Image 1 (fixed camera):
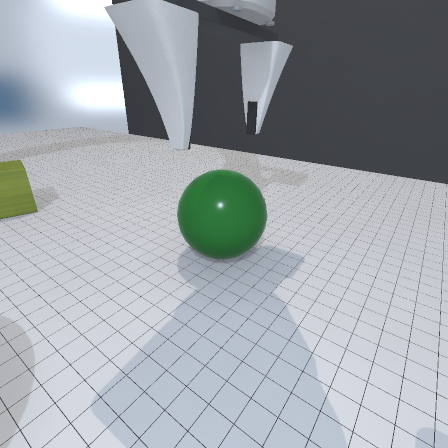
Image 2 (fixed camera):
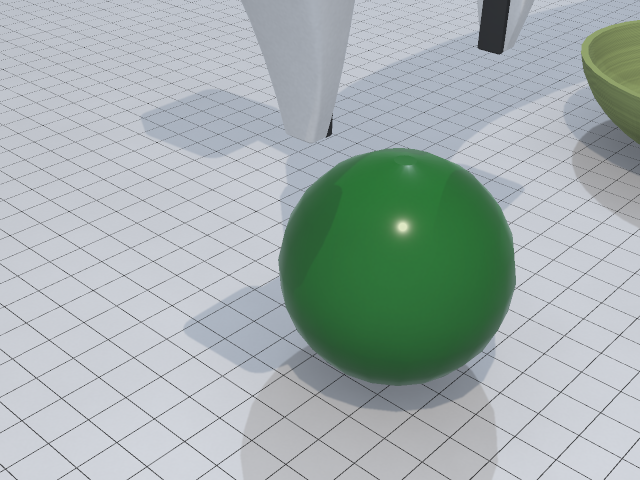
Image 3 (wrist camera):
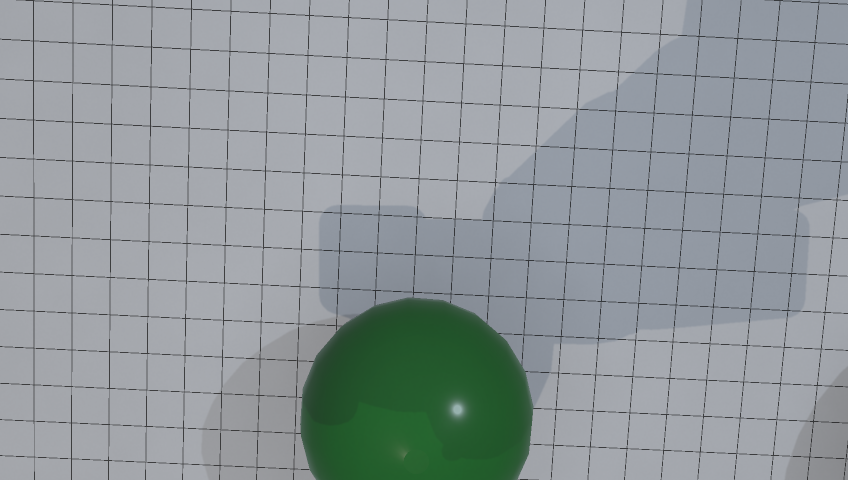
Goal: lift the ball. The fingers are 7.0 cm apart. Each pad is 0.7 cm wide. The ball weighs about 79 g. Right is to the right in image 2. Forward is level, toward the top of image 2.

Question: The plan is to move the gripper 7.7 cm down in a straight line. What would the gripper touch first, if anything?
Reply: The ball
